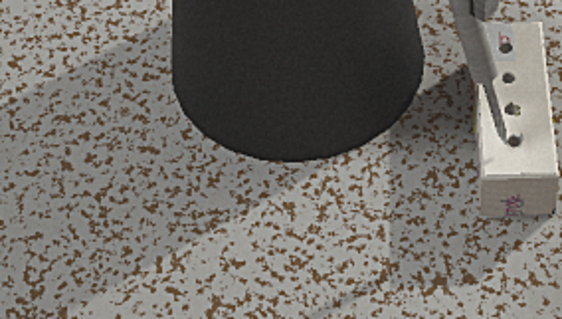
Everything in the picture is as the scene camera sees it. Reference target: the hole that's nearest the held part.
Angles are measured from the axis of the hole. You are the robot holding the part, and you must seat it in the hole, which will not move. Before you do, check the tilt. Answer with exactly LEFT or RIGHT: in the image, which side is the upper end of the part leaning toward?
LEFT
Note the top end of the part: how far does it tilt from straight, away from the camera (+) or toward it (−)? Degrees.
12.8°
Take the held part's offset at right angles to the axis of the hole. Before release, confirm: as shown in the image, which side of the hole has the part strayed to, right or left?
Left
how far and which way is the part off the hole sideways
2 mm left
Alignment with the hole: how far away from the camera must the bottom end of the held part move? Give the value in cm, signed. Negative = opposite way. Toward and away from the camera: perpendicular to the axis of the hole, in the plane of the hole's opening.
0.3
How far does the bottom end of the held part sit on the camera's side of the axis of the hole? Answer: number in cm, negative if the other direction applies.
0.3
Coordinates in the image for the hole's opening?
x=513, y=141
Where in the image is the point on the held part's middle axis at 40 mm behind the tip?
x=472, y=31
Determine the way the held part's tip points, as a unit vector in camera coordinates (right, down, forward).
[0.24, 0.81, 0.53]
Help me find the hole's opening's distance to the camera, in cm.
41.4 cm
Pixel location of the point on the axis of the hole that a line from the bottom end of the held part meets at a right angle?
x=513, y=136
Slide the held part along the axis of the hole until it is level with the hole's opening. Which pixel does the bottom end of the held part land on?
x=505, y=149
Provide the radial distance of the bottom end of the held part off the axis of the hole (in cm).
0.4 cm
